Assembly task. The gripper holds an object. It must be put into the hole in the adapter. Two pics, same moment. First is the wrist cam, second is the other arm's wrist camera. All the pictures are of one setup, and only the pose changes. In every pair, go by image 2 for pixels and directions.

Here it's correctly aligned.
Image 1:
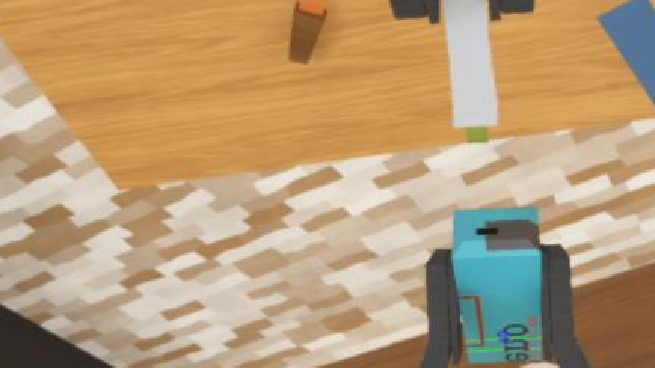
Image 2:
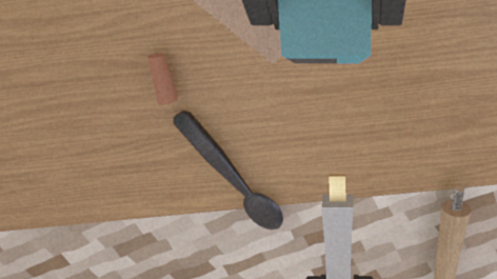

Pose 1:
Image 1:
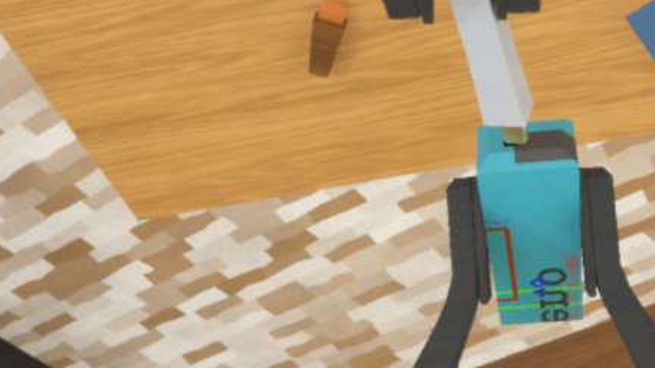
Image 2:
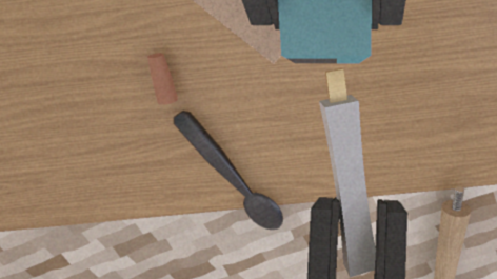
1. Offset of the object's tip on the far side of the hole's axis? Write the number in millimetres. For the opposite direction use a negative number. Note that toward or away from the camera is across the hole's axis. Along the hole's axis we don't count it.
-1.5
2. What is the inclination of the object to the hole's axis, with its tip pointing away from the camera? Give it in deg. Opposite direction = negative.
3.6
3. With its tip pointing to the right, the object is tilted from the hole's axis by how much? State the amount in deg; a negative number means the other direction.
-6.8

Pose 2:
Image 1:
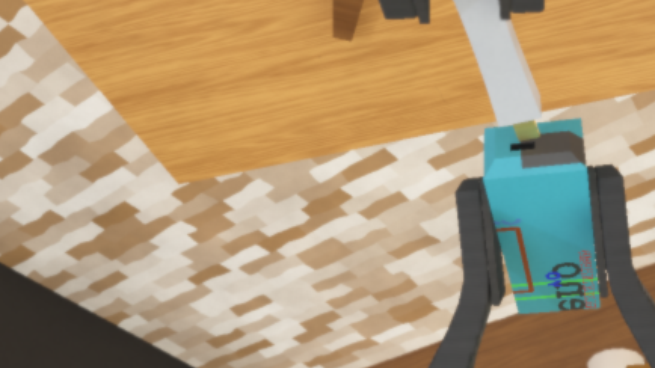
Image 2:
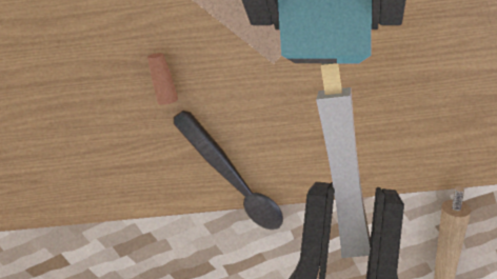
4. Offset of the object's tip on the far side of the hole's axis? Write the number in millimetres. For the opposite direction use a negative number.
1.2
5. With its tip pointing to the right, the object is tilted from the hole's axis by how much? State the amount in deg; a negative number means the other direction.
-6.9

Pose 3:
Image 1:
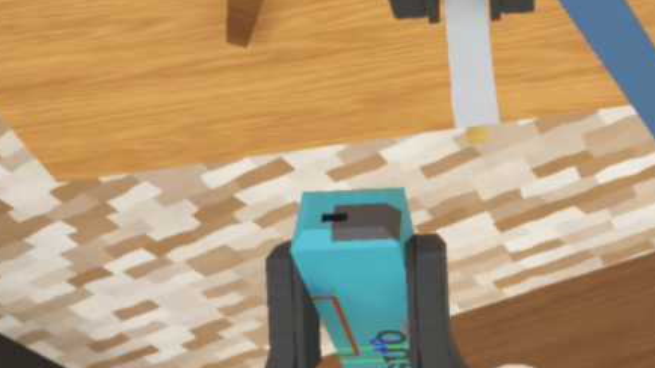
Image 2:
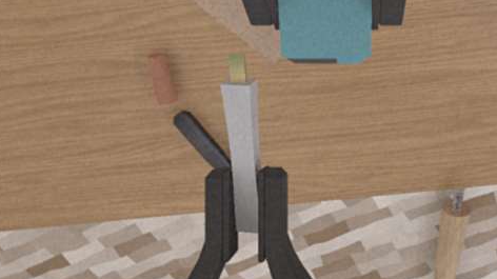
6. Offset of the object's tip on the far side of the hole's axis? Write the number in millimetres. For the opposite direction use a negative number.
17.1
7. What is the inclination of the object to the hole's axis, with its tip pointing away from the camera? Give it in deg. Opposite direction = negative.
0.0
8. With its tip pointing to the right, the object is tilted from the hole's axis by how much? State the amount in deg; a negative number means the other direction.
0.0
